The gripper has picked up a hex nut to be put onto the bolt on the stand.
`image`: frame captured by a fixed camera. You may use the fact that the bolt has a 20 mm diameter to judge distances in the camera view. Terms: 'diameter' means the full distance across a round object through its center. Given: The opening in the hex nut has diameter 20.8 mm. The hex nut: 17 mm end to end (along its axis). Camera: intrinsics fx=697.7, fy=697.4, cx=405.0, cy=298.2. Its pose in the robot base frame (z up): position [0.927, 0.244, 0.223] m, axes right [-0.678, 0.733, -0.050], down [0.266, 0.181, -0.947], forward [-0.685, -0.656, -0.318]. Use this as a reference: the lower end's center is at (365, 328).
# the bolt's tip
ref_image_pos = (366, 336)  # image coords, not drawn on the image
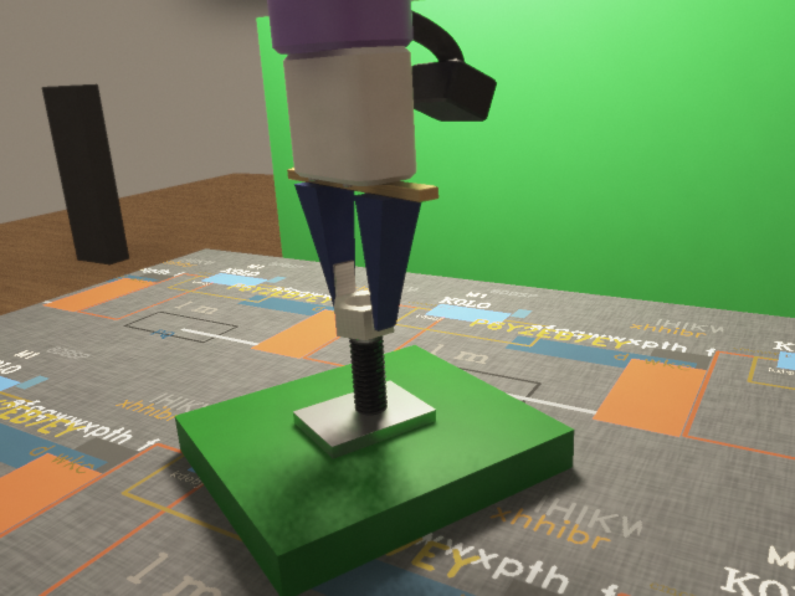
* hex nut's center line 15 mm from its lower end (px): (363, 303)
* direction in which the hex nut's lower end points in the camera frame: [0.06, 0.95, 0.31]
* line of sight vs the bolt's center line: 69 deg
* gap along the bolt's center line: 4.8 mm
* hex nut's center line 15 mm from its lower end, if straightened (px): (363, 303)
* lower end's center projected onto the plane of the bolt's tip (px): (366, 336)
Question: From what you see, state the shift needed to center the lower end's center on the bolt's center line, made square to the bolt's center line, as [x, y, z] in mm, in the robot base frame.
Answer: [0.0, 0.0, 0.0]
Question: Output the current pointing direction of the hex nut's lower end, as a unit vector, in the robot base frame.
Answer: [0.00, 0.01, -1.00]
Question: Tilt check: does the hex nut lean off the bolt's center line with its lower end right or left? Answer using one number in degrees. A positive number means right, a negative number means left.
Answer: 0
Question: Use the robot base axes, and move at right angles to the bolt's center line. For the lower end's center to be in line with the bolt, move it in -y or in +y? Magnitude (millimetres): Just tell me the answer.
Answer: 0.0 mm
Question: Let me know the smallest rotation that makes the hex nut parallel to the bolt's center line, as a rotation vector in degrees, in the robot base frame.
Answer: [0, 0, 0]
